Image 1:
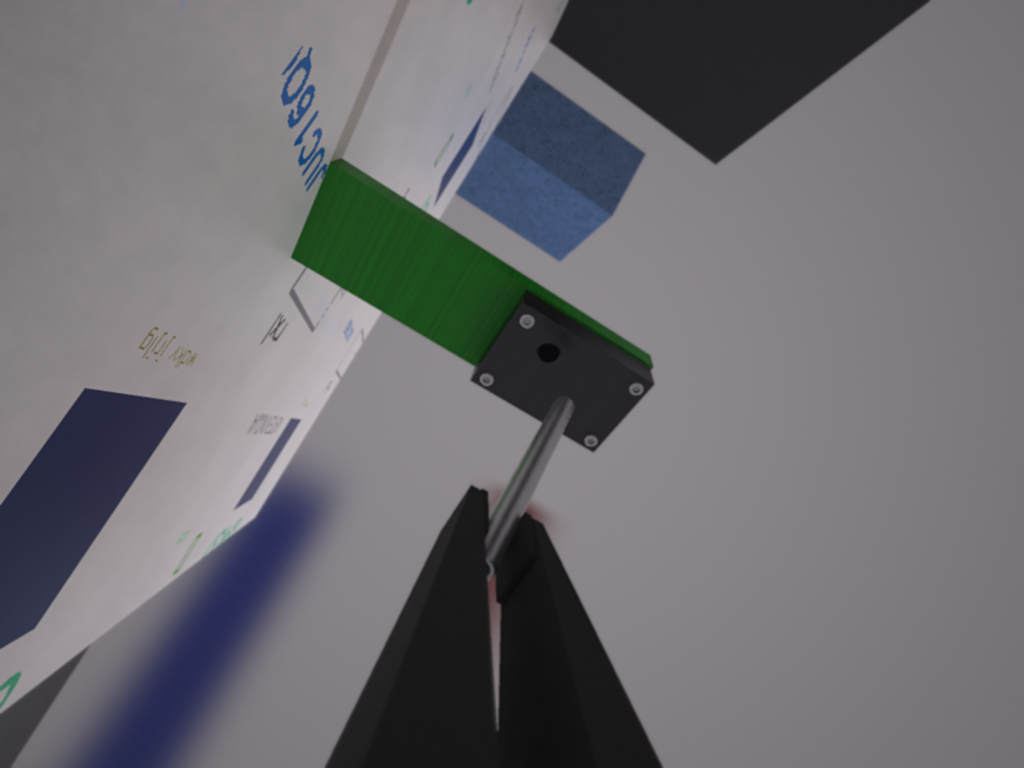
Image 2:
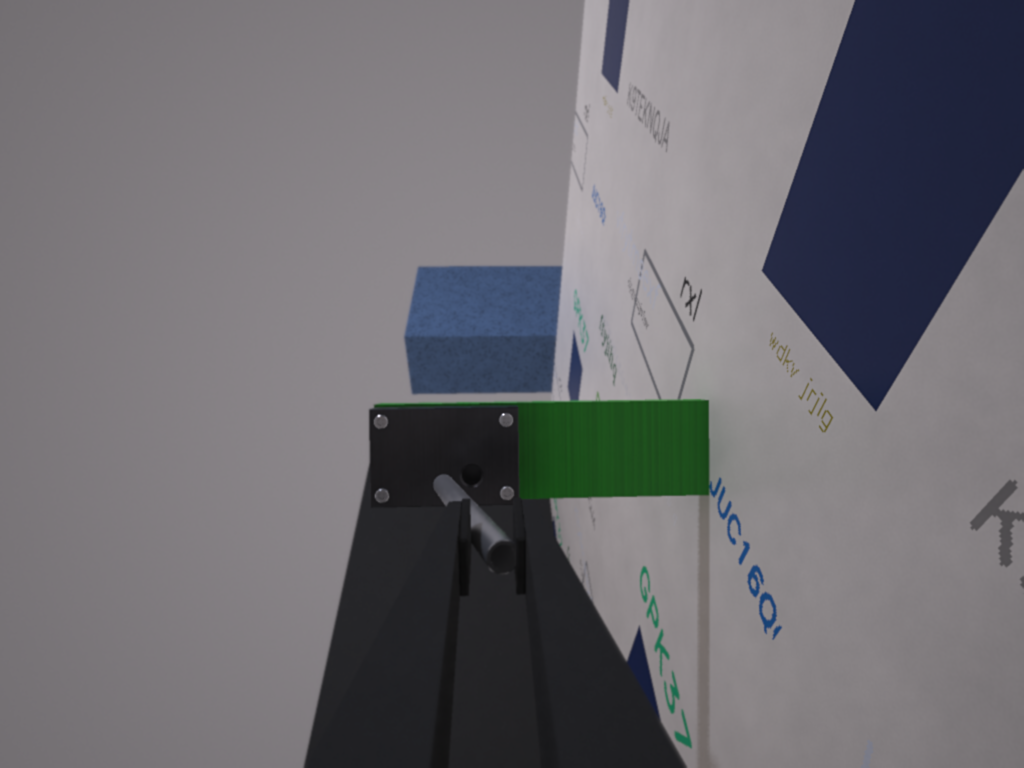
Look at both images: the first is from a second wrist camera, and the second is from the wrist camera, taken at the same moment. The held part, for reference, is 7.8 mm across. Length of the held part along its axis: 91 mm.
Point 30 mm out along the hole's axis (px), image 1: (545, 389)
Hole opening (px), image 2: (471, 475)
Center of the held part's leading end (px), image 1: (564, 406)
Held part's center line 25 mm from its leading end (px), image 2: (454, 497)
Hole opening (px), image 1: (548, 354)
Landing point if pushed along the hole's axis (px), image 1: (565, 370)
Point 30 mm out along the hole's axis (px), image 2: (469, 490)
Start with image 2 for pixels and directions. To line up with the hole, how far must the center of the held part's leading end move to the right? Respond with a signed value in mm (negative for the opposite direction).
9.8
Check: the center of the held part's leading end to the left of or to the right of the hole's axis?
Left
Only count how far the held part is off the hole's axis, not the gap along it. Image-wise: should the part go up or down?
Down
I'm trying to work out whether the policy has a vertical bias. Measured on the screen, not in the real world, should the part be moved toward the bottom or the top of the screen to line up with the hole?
Bottom
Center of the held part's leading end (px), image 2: (443, 484)
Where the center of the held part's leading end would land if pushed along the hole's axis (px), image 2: (449, 471)
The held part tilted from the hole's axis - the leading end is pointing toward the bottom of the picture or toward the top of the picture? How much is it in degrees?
1 degree down
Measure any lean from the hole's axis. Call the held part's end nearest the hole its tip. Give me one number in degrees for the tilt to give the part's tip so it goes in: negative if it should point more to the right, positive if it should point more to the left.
-13°
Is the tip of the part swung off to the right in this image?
No.
